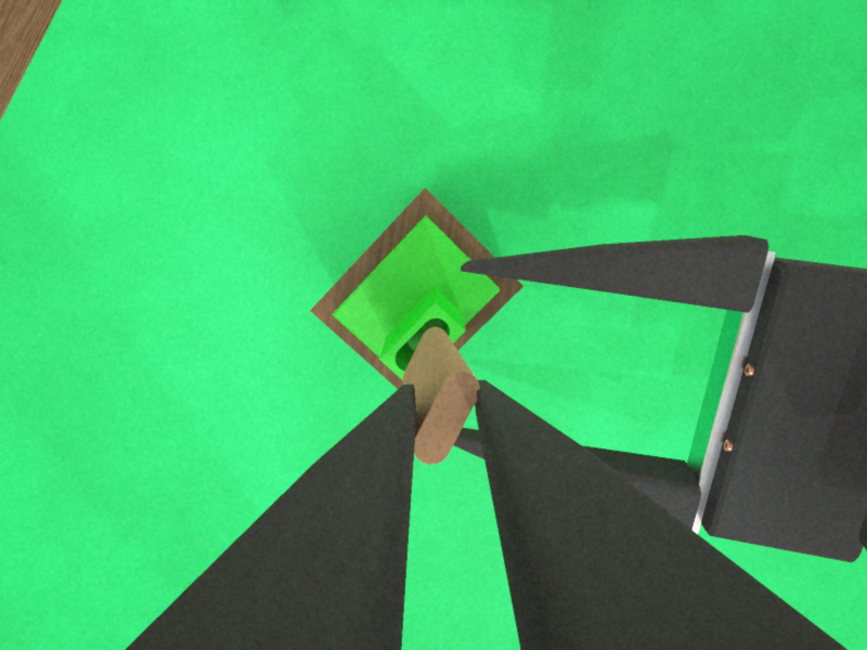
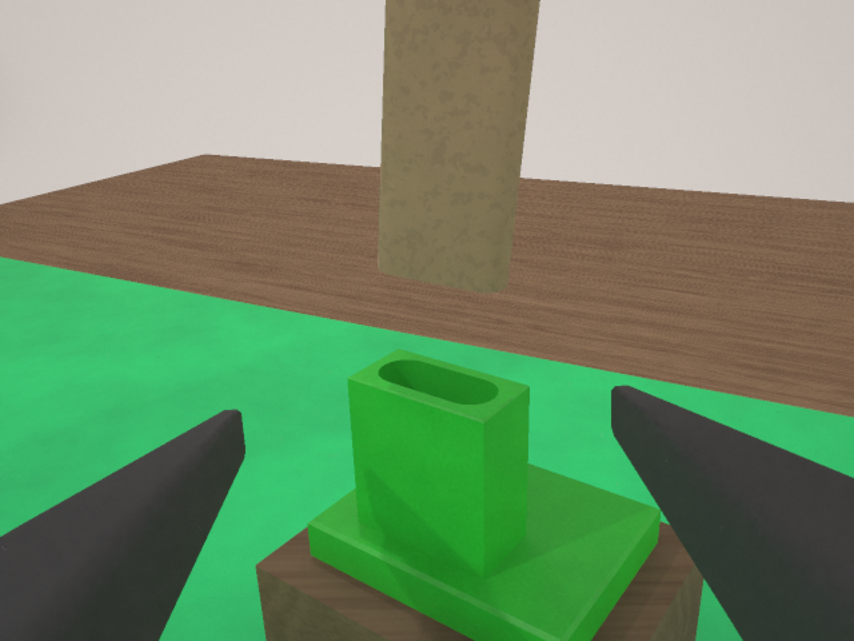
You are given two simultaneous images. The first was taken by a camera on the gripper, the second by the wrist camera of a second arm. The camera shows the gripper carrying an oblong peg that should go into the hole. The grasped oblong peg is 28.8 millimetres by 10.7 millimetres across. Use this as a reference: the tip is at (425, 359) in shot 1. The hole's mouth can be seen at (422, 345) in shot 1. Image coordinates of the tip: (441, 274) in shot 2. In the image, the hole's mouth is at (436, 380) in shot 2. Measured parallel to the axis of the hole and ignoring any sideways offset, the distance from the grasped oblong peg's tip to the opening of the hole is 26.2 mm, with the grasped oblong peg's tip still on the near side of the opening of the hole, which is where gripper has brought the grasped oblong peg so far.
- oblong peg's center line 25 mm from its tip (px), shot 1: (430, 374)
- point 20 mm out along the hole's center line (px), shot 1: (421, 358)
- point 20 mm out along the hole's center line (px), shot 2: (434, 299)
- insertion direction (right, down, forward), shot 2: [0.03, 0.92, 0.38]
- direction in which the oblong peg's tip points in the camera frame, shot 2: [-0.05, 0.89, 0.45]
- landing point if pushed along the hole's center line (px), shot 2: (444, 383)
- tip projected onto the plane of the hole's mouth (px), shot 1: (425, 342)
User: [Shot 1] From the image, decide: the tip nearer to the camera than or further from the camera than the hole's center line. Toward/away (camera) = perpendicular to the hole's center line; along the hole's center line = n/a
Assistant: nearer
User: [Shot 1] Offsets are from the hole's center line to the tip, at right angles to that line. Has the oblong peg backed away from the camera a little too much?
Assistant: No
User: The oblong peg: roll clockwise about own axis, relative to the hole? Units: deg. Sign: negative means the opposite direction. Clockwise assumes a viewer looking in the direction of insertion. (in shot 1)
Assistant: -17
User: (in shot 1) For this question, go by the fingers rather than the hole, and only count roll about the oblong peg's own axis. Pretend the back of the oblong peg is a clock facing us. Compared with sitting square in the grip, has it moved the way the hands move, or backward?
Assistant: It has moved the way the hands move, 30°.
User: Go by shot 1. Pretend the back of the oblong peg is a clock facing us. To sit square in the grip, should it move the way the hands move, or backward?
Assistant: It should move backward, 30°.
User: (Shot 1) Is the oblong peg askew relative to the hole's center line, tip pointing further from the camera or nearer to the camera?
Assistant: further
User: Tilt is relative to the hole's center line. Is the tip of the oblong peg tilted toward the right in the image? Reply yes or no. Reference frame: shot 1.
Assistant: no
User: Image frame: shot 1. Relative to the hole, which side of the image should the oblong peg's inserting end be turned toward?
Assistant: Right
